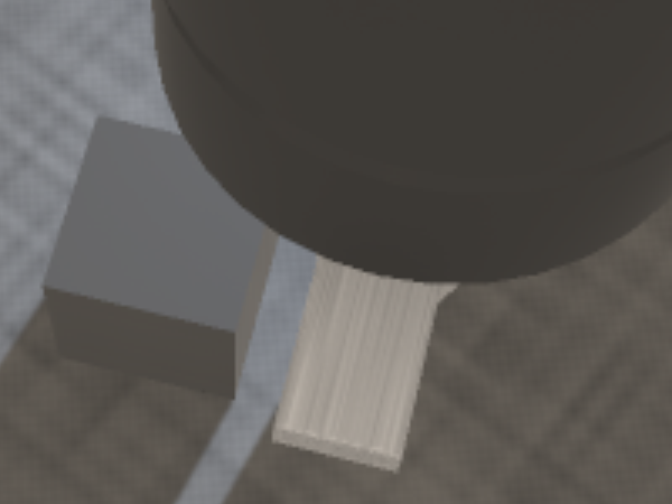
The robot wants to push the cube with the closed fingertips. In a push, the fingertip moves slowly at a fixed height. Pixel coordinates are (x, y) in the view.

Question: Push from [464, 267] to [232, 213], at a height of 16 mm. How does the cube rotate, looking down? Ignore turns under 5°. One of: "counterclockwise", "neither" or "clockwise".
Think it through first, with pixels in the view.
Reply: In the view, it goes mostly left.
The center of mass is at [167, 261].
The push's line passes above the center of mass.
Pushing left, above the center of mass, turns it counterclockwise.
Answer: counterclockwise
